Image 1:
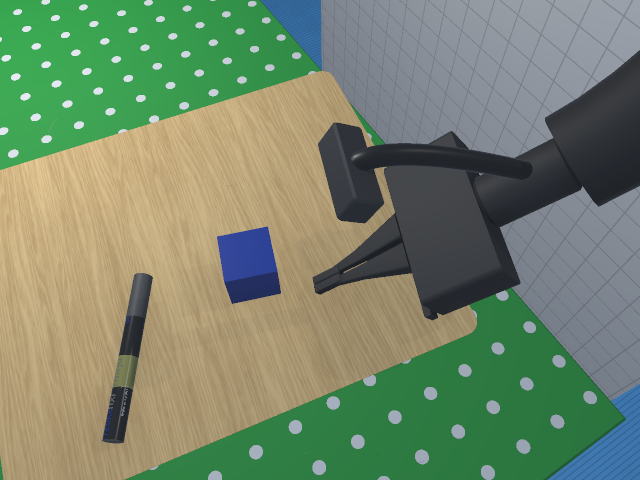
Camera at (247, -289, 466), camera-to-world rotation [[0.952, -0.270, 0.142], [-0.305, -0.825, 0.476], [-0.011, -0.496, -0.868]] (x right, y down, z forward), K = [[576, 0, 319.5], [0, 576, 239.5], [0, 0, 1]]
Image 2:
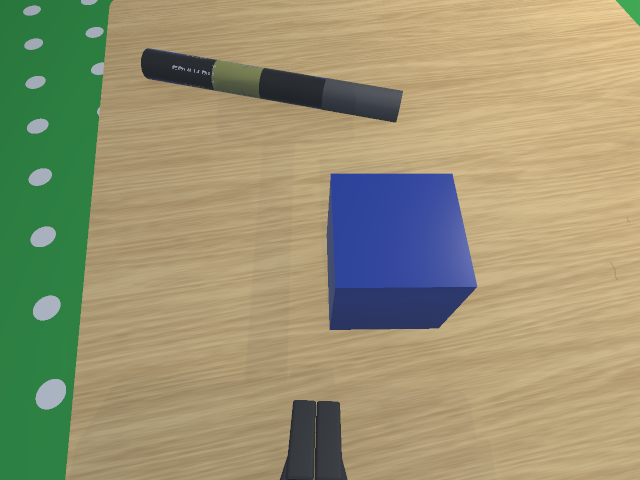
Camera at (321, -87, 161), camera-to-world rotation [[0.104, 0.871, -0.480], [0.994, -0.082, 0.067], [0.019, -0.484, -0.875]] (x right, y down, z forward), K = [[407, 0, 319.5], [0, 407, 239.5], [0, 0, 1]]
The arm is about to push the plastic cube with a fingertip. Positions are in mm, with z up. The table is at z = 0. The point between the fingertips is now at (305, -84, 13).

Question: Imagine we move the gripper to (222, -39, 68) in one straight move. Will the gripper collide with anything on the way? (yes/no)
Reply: yes

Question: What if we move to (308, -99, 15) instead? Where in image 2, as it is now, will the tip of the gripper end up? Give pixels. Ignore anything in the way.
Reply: (271, 422)
